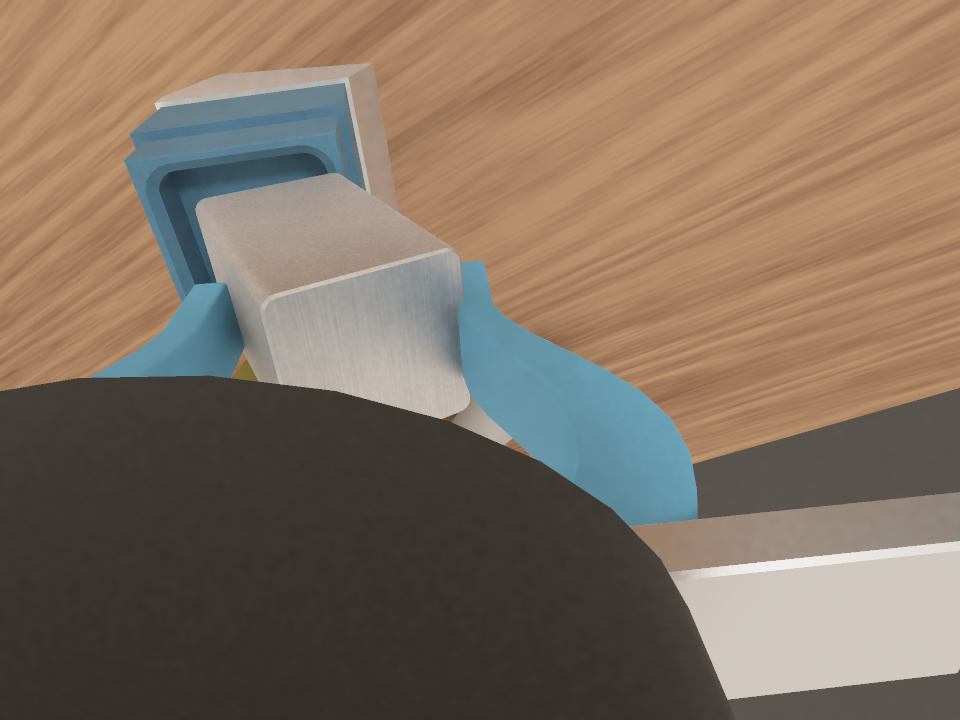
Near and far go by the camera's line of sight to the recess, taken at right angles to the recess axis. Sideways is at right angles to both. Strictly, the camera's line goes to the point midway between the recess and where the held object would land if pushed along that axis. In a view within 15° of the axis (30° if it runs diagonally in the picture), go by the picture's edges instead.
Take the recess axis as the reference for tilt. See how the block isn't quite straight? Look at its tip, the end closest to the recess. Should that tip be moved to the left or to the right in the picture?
Right

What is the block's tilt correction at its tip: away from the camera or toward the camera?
The tip needs 10° toward the camera.

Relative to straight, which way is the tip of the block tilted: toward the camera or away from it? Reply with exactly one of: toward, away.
away

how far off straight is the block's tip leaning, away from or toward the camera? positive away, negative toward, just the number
+10°

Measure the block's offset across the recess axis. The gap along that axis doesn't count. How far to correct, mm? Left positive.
5.6 mm

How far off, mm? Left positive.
-5.6 mm

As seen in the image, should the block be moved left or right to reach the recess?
Left

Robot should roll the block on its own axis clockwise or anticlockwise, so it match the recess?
anticlockwise

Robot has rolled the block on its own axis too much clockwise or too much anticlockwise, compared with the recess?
clockwise

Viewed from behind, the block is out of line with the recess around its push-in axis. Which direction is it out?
Clockwise
